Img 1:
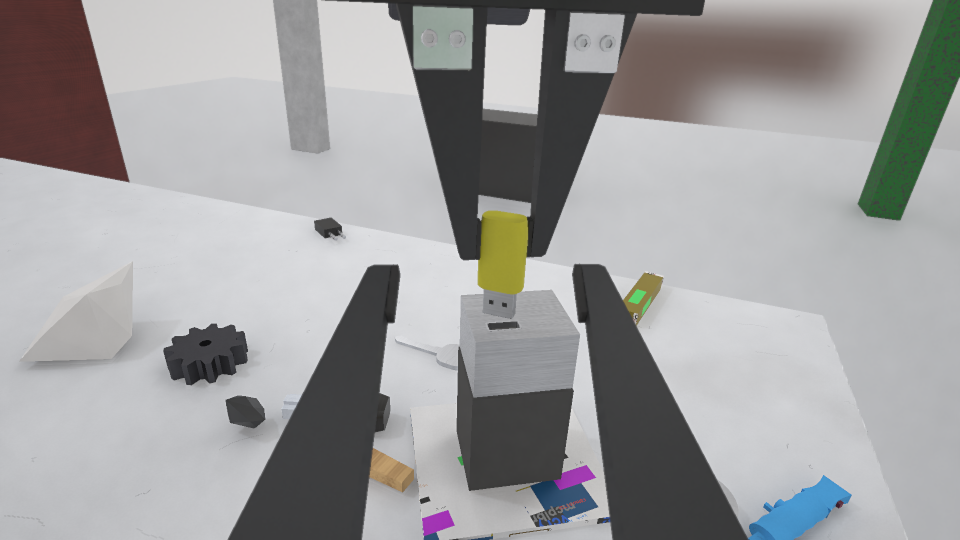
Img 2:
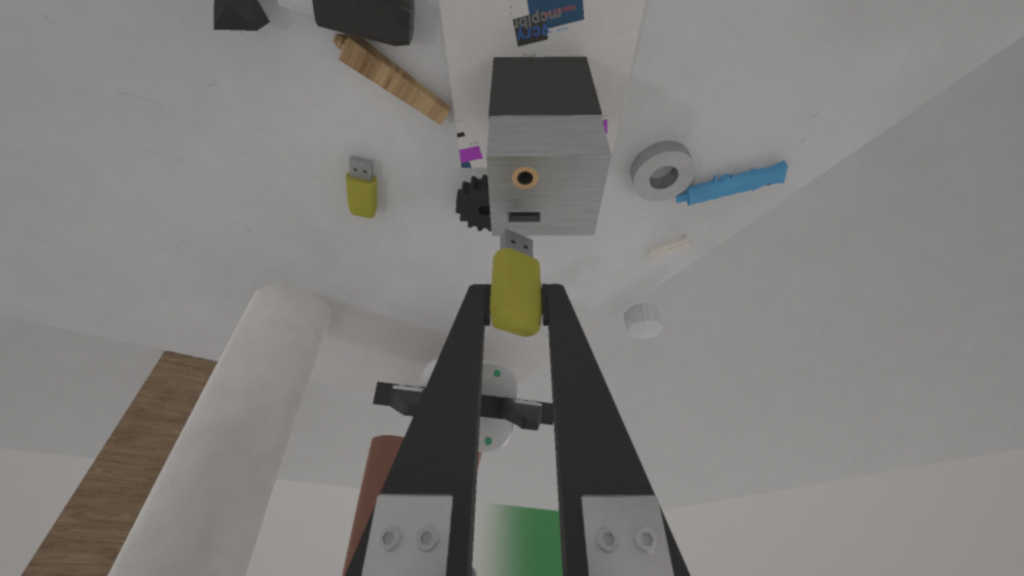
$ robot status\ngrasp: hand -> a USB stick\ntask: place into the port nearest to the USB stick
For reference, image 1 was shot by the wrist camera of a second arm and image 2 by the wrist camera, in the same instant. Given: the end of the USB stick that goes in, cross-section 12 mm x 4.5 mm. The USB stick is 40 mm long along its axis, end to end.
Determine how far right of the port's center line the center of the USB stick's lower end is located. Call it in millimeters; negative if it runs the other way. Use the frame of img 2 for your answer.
-3.1

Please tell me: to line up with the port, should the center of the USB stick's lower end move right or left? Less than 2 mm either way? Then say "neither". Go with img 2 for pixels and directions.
right

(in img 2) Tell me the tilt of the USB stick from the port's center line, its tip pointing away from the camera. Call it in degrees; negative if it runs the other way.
0

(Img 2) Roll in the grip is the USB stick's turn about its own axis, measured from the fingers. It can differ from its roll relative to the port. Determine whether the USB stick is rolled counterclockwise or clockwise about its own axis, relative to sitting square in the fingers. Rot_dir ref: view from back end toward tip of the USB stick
clockwise

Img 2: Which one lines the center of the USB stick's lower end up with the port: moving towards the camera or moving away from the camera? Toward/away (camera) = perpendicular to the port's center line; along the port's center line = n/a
towards

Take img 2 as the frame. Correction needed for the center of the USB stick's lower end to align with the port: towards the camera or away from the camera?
towards

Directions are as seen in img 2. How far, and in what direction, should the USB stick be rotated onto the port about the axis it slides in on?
30 degrees counterclockwise

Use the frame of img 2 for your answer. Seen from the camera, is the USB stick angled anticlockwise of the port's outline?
No
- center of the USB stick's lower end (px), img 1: (498, 313)
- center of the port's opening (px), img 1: (503, 325)
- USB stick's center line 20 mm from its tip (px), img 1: (501, 267)
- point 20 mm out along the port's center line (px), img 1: (506, 281)
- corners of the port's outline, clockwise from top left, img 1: (486, 323), (517, 321), (520, 328), (489, 330)
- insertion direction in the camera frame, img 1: [-0.04, 0.89, 0.45]
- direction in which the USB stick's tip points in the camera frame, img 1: [-0.03, 0.89, 0.45]
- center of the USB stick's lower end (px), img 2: (516, 237)
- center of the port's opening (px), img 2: (524, 217)
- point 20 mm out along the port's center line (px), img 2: (525, 254)
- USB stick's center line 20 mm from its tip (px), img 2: (516, 277)
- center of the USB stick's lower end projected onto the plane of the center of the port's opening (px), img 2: (516, 223)
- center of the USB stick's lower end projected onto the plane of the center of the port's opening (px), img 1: (497, 330)
